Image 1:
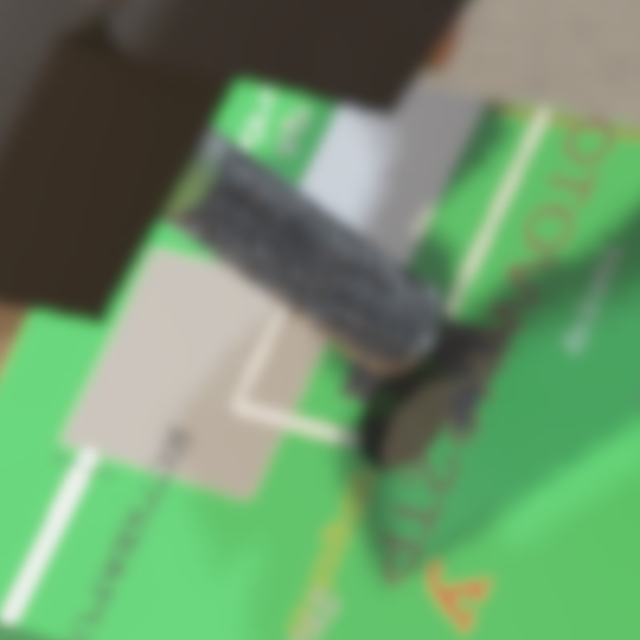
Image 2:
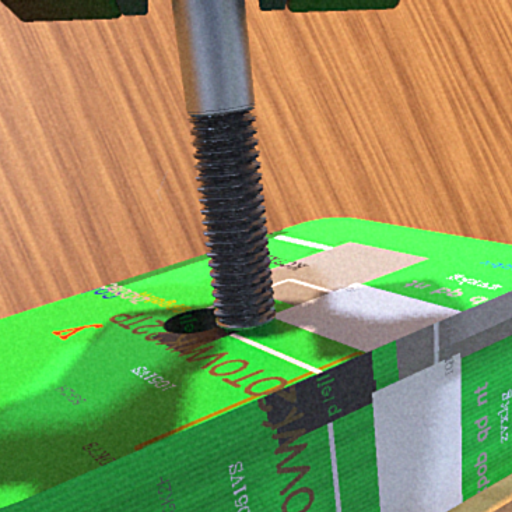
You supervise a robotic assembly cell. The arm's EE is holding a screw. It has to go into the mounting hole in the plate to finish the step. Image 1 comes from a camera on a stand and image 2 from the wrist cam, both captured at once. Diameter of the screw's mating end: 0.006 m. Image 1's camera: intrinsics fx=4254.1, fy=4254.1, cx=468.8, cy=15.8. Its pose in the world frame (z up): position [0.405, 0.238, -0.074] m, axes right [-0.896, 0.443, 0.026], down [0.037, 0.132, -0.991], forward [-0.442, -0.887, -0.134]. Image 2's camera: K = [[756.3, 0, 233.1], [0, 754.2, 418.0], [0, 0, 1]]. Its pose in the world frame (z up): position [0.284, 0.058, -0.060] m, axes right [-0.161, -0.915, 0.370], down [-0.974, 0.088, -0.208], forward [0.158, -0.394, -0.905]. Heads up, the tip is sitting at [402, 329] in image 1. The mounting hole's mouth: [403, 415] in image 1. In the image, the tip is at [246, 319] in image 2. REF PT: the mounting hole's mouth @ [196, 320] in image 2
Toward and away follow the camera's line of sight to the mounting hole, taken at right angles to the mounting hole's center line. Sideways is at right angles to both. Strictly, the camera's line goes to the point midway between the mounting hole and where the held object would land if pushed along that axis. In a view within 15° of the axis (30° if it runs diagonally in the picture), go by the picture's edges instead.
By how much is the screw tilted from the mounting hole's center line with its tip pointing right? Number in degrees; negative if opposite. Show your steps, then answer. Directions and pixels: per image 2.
Tip at [246, 319]
20 mm back along its center line: [219, 95]
If it were straight, that would be at [212, 96]
The difference has a component of 6.8 px right
At about 11.99 px/mm, that's 6.8 / 11.99 = 0.6 mm
Its back end leans asin(0.6 / 20) = 2° that way, so its tip points left
Answer: -2
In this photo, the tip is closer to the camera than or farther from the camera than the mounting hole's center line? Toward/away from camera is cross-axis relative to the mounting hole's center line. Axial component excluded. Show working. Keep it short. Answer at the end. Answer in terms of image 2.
Image 2: tip at [246, 319], mounting hole at [196, 320]
Image 1: tip at [402, 329], mounting hole at [403, 415]
Let g be the gap along the axis, d the offset away from image 2's camera, and s the offset to the right in image 2
s ≈ 4.7 mm
In image 2 it looks -0.8 mm out along the axis: 0.94 g + 0.34 d - 0.01 s = -0.8
In image 1 it looks -3.9 mm across the axis (down is positive): 0.96 d - 0.27 s = -3.9
Solving: g = 0.2 mm, d = -2.7 mm
Answer: closer
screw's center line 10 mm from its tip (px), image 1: [288, 246]
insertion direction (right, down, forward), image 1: [0.60, 0.48, 0.64]
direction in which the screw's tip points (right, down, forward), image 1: [0.61, 0.50, 0.62]
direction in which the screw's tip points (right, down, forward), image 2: [0.12, 0.88, 0.46]
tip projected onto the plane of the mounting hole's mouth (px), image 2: [246, 322]
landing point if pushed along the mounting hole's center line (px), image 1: [405, 330]
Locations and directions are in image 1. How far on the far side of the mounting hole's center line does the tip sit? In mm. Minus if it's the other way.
+3.9
